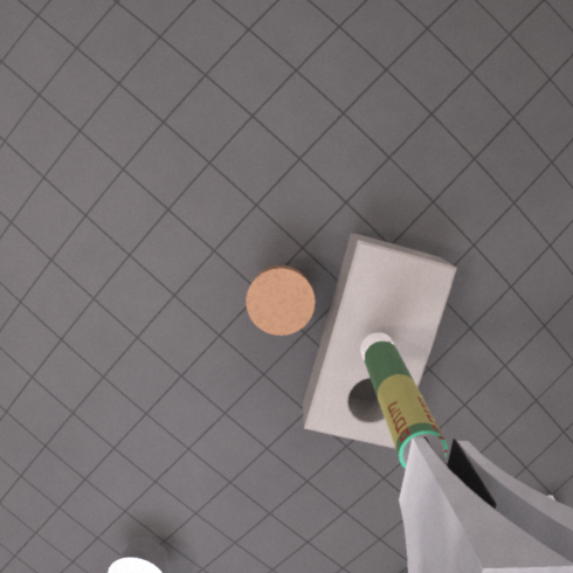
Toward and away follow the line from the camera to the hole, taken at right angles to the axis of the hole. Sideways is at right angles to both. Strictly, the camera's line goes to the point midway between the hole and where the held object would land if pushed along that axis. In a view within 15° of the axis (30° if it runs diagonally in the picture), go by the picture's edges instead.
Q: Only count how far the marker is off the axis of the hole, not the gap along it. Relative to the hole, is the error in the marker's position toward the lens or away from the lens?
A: Toward the lens

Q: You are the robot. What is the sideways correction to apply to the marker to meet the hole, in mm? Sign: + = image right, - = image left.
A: -9.4 mm

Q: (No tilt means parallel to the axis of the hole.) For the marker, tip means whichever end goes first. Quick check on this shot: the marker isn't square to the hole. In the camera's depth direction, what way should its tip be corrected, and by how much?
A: Away from the camera, 2°
